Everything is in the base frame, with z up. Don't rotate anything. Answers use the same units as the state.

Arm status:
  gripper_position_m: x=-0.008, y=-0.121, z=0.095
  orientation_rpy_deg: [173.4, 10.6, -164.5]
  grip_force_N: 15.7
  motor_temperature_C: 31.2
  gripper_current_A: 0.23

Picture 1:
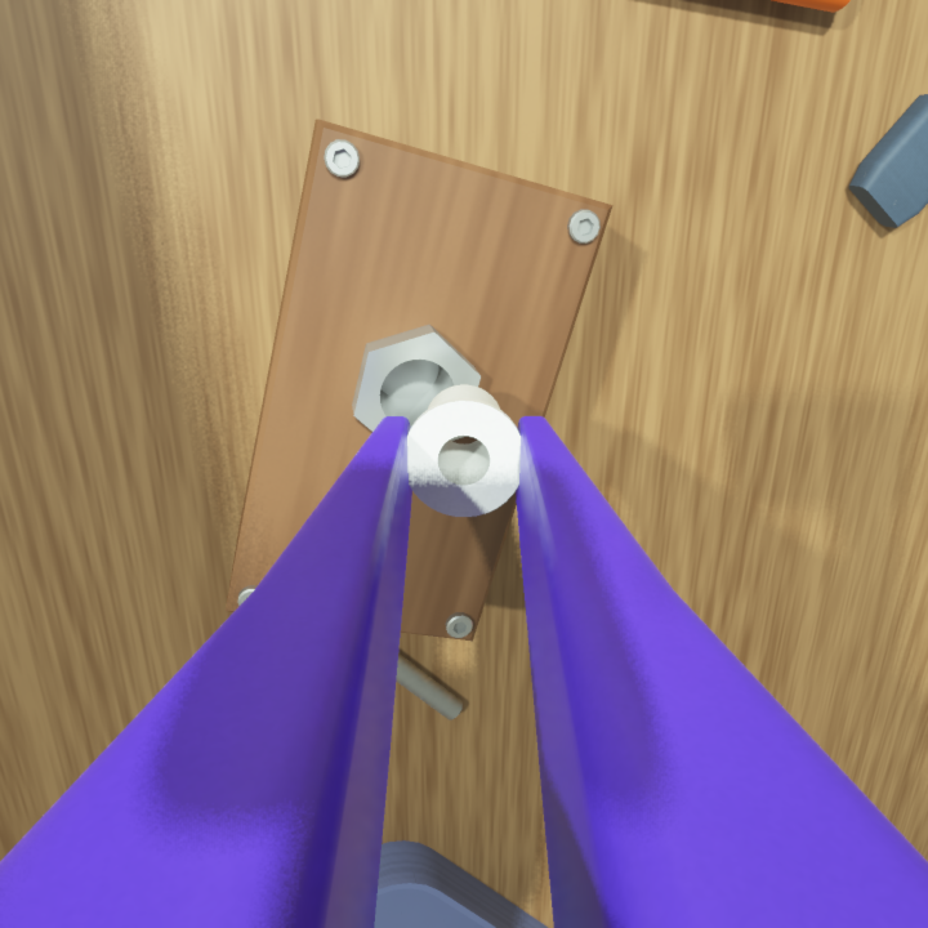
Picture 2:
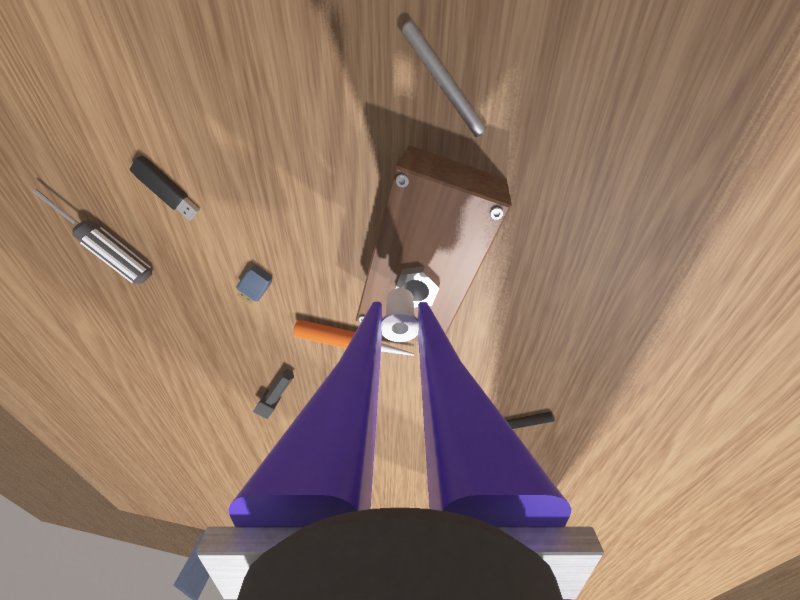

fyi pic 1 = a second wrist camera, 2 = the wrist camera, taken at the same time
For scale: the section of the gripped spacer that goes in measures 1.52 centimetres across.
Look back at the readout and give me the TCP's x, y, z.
x=-0.008, y=-0.121, z=0.095

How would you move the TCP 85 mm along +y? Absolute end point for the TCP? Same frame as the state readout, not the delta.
x=-0.008, y=-0.036, z=0.095

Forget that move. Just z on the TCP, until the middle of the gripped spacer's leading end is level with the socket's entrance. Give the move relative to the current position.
x=0.000, y=0.000, z=-0.012
